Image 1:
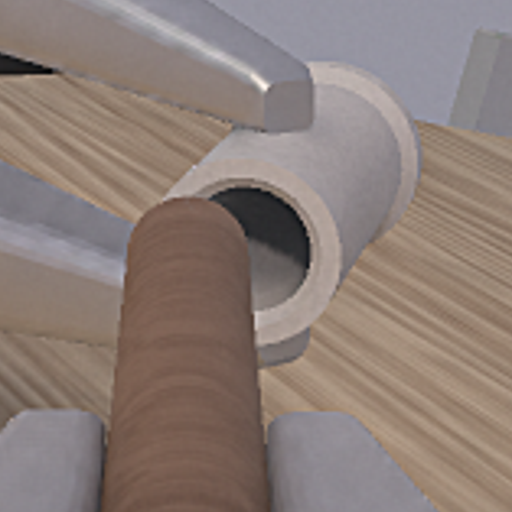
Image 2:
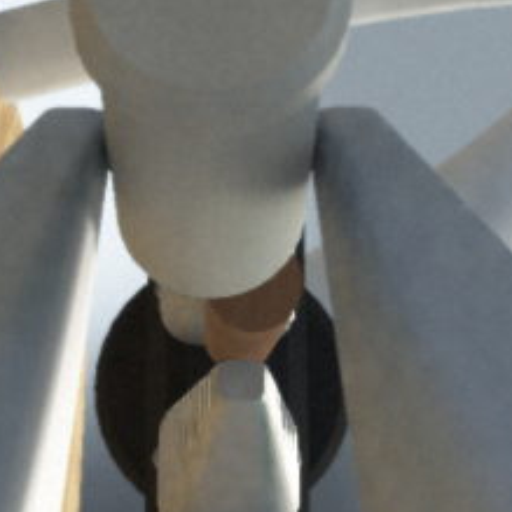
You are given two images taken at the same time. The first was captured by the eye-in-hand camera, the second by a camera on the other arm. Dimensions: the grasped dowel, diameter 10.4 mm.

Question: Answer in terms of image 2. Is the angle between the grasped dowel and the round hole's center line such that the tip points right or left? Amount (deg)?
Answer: right, 1°

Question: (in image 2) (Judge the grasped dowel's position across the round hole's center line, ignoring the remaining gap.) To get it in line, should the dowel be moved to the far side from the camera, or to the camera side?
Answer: To the far side from the camera, 1 mm.

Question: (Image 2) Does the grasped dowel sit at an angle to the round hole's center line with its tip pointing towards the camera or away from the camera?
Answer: towards

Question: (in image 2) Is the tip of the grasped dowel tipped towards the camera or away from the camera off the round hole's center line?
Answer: towards
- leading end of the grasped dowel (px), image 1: (187, 254)
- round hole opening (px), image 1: (244, 252)
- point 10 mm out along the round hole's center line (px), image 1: (219, 282)
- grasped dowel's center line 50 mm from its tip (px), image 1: (185, 475)
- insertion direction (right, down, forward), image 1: [0.25, -0.25, 0.93]
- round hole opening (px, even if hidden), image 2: (210, 207)
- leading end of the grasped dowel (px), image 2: (254, 282)
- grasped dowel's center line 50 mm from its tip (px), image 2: (242, 323)
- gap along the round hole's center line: 18 mm
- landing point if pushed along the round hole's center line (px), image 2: (258, 217)
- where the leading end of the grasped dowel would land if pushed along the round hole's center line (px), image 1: (234, 204)

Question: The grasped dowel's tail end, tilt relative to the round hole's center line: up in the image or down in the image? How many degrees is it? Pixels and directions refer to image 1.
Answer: 0°
